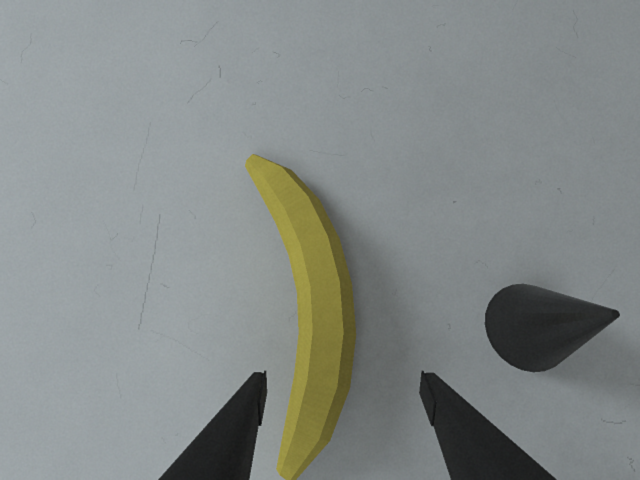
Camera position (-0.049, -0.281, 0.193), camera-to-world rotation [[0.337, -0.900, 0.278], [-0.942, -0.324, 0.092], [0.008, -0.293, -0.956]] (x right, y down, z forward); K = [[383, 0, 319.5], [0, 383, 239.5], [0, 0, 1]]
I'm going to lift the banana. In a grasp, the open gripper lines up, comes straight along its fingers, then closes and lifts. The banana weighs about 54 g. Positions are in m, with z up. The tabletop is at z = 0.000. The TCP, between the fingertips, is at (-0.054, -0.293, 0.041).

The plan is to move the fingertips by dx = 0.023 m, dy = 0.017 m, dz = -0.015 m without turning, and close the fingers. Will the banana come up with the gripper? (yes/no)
no

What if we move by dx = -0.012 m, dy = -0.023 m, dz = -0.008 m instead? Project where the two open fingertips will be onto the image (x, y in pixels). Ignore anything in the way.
(314, 433) and (464, 433)

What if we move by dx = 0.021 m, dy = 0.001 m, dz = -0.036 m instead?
(291, 332) and (410, 332)

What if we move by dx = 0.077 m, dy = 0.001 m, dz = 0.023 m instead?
(335, 176) and (488, 177)

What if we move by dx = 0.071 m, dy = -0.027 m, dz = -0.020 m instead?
(383, 247) and (505, 248)
